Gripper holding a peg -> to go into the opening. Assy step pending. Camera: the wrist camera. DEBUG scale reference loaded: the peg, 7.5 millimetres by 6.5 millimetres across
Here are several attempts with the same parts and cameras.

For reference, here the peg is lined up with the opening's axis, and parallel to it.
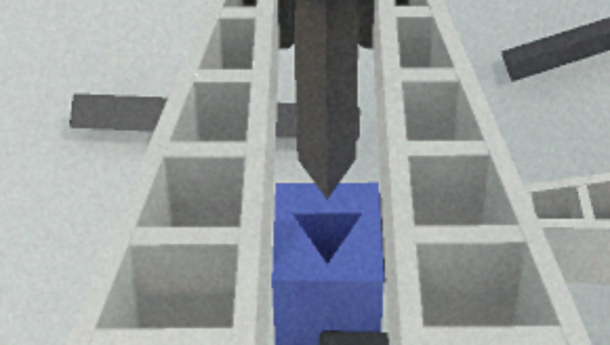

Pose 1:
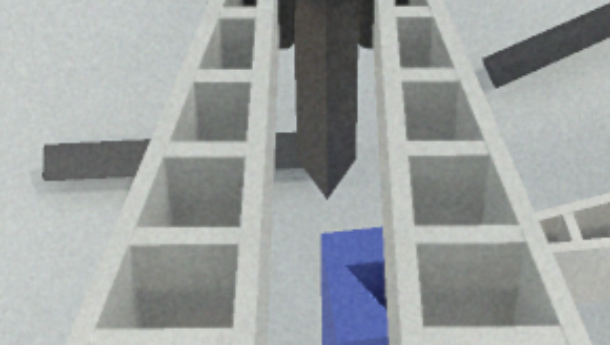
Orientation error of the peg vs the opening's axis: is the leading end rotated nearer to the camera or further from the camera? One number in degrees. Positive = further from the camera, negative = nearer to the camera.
0
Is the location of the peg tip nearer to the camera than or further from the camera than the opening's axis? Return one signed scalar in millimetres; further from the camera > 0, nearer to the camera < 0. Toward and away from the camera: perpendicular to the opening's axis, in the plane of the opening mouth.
9.2
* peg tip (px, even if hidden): (327, 175)
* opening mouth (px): (385, 278)

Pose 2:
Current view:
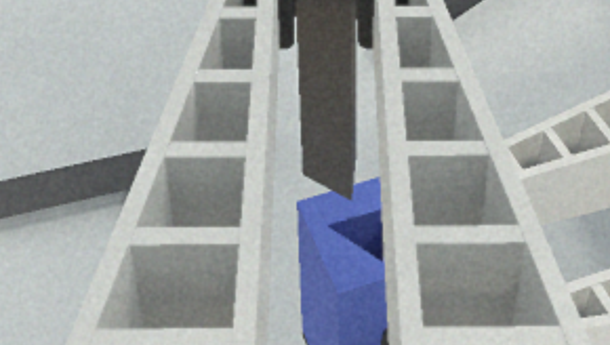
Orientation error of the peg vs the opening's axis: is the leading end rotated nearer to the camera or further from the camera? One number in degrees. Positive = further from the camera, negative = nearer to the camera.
0
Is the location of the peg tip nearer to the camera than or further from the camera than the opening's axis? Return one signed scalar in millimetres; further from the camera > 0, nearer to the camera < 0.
-1.3
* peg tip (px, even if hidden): (337, 179)
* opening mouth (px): (366, 229)

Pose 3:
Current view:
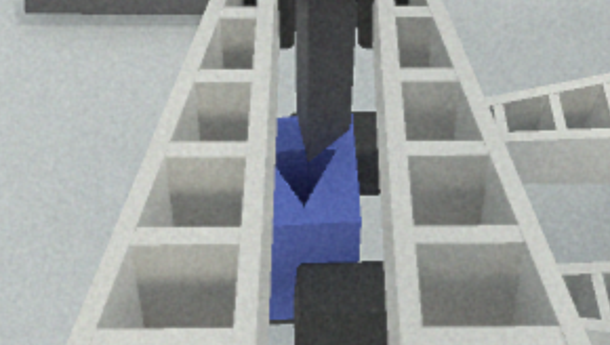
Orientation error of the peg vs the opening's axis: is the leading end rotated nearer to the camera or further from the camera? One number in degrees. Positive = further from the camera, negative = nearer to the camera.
0
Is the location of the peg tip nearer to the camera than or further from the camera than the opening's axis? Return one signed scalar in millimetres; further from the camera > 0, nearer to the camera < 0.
4.1
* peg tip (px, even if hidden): (318, 136)
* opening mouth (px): (302, 168)

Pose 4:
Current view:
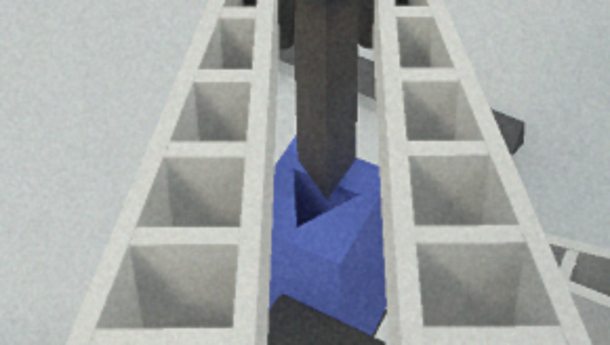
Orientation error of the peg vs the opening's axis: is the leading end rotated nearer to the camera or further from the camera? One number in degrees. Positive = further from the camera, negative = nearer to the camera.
0
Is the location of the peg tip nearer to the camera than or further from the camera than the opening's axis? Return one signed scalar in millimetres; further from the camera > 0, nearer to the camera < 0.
2.2
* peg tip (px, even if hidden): (326, 175)
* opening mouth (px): (316, 195)

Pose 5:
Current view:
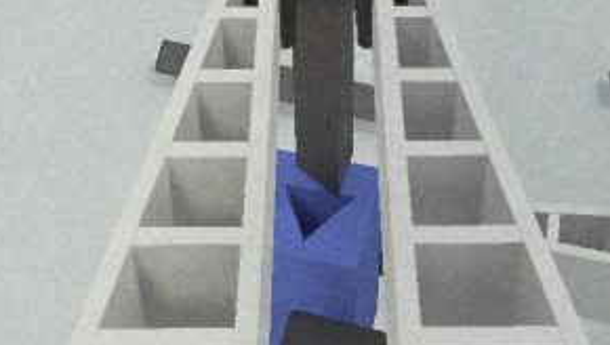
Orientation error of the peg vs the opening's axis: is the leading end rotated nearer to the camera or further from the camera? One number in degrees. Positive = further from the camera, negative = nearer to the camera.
0
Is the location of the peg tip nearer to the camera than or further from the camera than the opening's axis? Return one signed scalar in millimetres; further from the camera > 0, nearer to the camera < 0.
3.4
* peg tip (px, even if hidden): (329, 175)
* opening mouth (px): (314, 205)

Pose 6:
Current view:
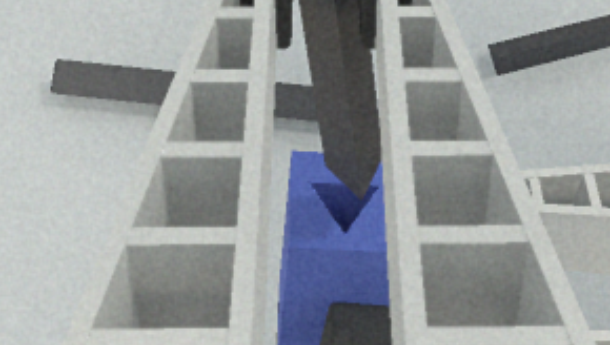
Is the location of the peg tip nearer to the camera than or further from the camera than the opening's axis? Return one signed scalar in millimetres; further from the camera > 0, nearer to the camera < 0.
-1.3
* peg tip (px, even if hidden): (357, 176)
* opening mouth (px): (344, 199)

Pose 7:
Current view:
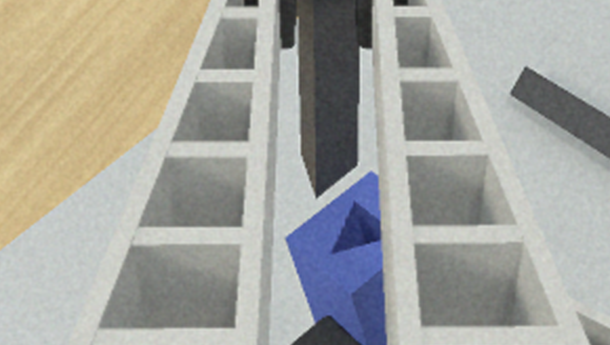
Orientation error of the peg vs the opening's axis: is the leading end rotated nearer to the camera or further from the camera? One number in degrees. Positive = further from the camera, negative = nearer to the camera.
7
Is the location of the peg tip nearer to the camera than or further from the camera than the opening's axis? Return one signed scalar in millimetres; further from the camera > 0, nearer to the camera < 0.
-1.5
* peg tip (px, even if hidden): (325, 175)
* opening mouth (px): (361, 228)
